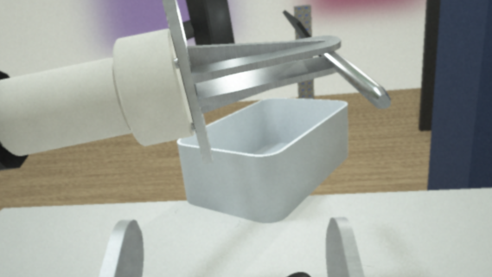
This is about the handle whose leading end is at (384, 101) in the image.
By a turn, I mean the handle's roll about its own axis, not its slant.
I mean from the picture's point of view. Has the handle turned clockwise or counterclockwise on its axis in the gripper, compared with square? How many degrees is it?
Counterclockwise, 30 deg
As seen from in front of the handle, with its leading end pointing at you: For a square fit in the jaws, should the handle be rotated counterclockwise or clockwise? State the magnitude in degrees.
Clockwise, 30 deg
